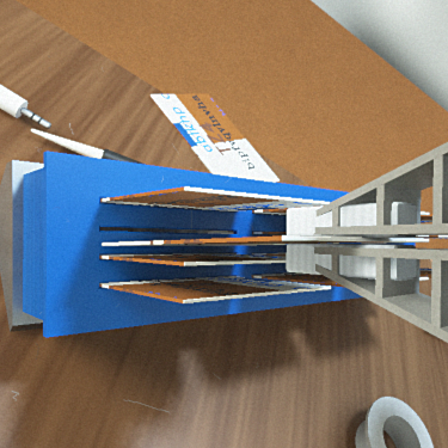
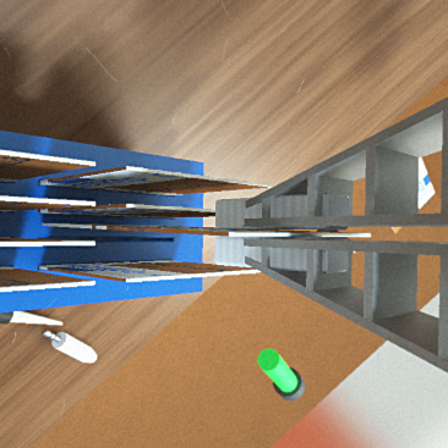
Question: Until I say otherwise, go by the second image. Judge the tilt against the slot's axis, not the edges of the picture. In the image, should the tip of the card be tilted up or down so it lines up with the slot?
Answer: down
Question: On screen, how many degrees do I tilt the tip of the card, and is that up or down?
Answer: 2°, down
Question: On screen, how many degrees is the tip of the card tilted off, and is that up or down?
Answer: 2°, up
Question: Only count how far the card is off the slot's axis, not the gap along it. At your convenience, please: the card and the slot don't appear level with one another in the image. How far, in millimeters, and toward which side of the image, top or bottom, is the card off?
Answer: Toward the top, 4.9 mm
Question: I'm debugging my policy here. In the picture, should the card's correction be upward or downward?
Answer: Downward
